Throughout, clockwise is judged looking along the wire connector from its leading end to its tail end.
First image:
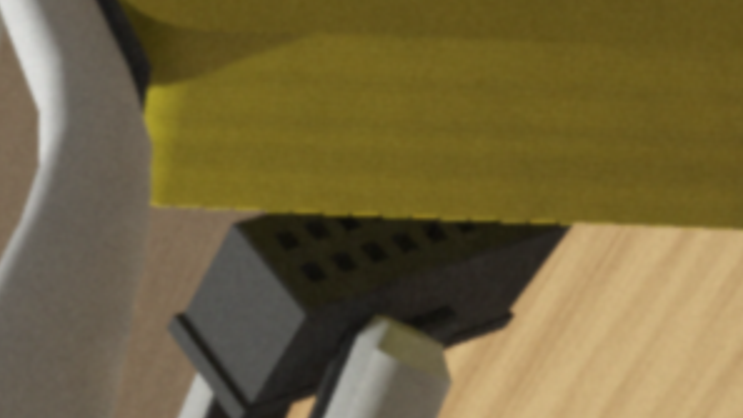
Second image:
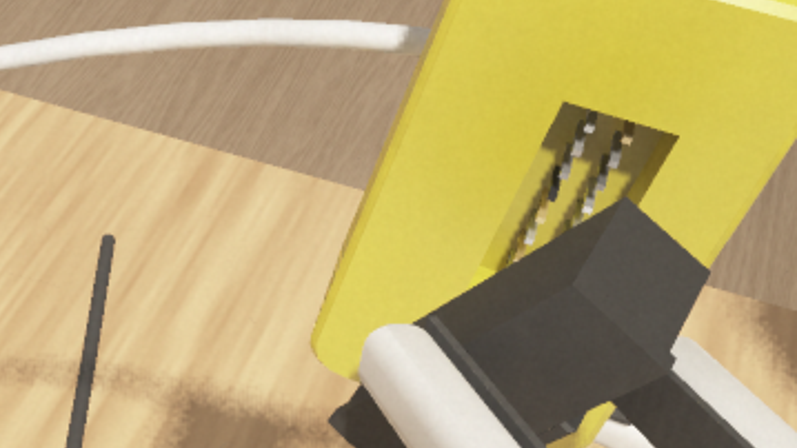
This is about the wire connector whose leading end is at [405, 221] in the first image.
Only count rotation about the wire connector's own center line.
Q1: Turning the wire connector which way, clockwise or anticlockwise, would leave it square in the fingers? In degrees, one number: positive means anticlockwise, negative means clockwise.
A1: -25.3
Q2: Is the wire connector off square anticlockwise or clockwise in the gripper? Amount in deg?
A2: Anticlockwise, 25.3°
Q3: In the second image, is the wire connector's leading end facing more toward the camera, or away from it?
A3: Away
